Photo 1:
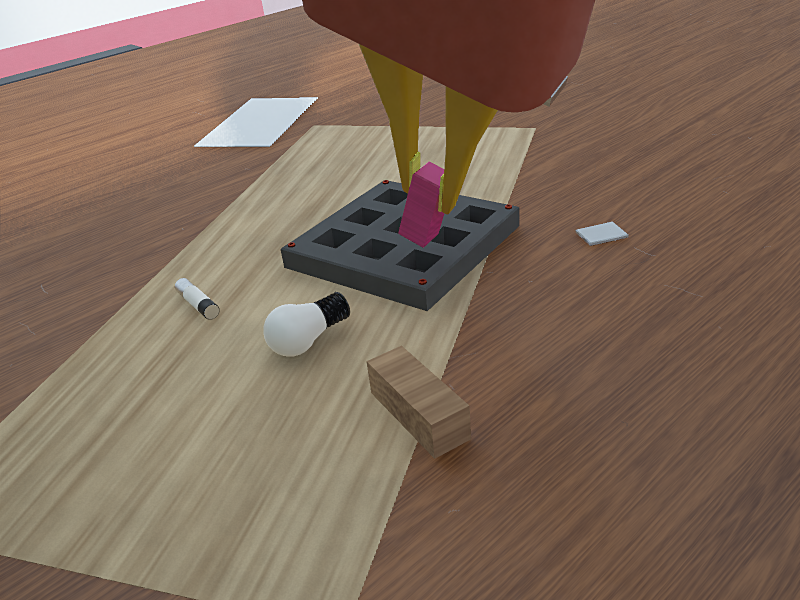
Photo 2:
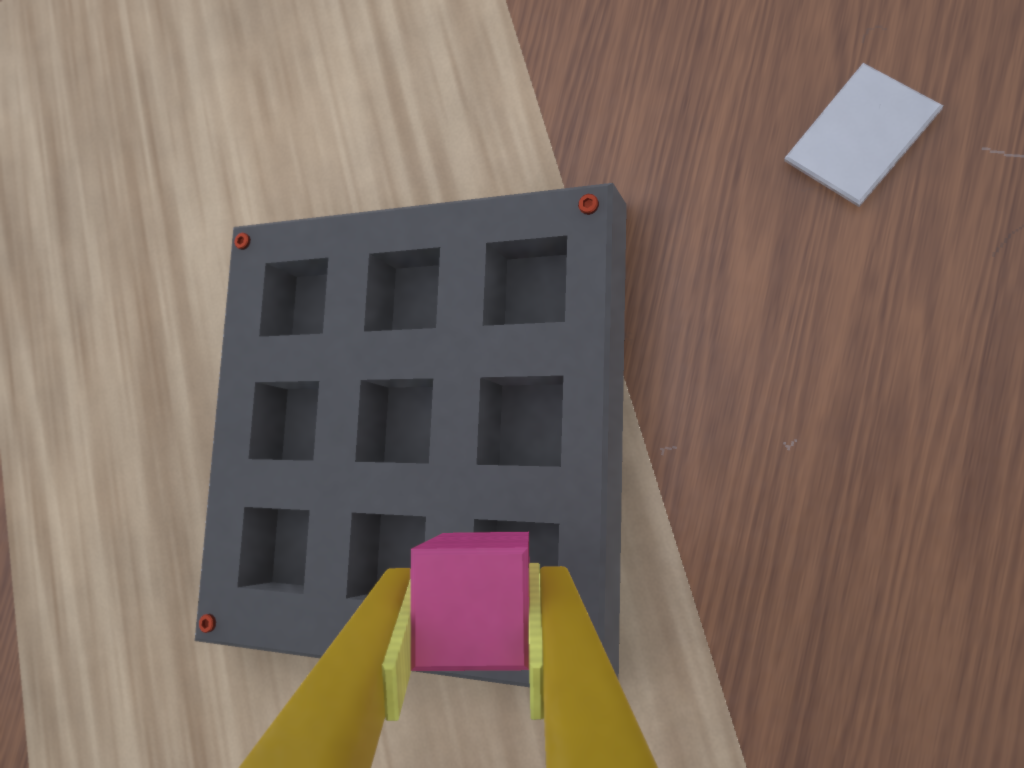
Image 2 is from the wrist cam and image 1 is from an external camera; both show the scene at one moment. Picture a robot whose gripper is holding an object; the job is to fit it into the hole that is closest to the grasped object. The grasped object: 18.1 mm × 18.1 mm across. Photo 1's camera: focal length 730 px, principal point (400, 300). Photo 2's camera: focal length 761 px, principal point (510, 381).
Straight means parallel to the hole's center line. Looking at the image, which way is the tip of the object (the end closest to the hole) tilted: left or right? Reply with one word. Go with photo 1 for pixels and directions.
left
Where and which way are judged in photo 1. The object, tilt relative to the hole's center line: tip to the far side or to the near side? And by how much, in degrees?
12 degrees to the far side
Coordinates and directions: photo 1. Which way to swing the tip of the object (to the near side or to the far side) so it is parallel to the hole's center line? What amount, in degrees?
12 degrees to the near side
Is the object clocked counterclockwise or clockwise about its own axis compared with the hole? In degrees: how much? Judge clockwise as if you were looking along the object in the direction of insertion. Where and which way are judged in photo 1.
3 degrees counterclockwise
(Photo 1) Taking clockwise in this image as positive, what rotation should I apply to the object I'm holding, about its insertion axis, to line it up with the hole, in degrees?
+3°
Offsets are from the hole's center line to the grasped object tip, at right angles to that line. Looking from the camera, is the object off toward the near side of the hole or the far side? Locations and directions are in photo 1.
Near side
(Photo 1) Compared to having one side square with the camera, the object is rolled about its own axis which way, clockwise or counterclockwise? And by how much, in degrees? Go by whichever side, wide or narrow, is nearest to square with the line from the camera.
22 degrees clockwise
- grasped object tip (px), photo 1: (418, 234)
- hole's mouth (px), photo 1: (419, 260)
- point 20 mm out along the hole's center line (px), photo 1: (416, 232)
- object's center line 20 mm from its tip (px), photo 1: (425, 208)
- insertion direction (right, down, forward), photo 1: [0.09, 0.83, 0.54]
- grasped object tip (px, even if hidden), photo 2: (486, 575)
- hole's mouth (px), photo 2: (514, 568)
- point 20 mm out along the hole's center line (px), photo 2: (479, 575)
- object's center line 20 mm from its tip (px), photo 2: (480, 588)
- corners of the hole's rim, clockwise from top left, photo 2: (474, 519), (559, 523), (556, 620), (470, 611)
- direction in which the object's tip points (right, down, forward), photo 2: [0.03, 0.14, 0.99]
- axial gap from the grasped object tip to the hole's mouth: 18.4 mm
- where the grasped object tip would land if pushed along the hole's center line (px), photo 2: (517, 568)
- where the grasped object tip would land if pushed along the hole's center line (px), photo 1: (420, 261)
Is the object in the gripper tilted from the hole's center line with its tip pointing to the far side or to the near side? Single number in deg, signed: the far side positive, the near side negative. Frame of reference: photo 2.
19
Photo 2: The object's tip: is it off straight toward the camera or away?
Away, by 19°.
